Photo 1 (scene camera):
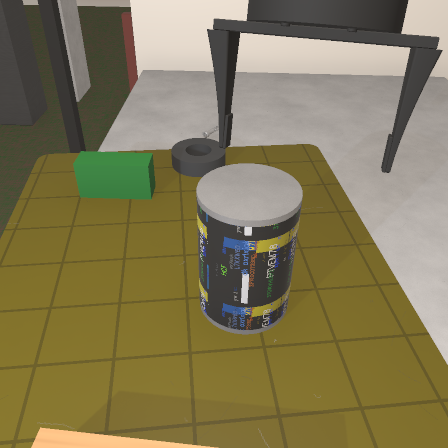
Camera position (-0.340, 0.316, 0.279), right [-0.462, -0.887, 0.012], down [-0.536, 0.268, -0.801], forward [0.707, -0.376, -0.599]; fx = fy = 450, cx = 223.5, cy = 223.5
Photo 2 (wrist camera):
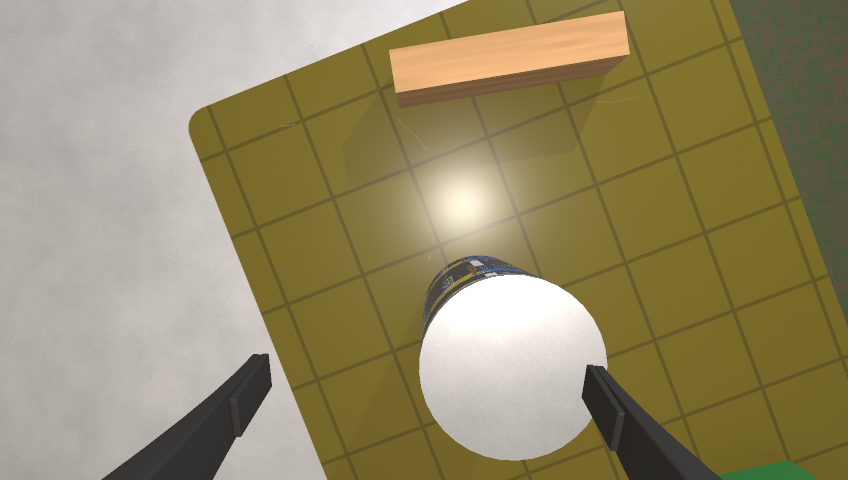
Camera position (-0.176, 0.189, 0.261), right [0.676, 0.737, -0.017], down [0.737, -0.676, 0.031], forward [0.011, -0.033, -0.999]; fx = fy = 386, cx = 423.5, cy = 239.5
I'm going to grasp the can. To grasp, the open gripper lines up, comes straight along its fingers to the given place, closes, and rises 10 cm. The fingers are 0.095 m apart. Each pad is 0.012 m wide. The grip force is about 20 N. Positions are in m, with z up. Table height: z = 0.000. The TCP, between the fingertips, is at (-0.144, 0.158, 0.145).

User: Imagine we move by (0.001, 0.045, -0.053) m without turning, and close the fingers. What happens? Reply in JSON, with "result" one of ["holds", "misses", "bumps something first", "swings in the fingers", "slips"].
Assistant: {"result": "slips"}
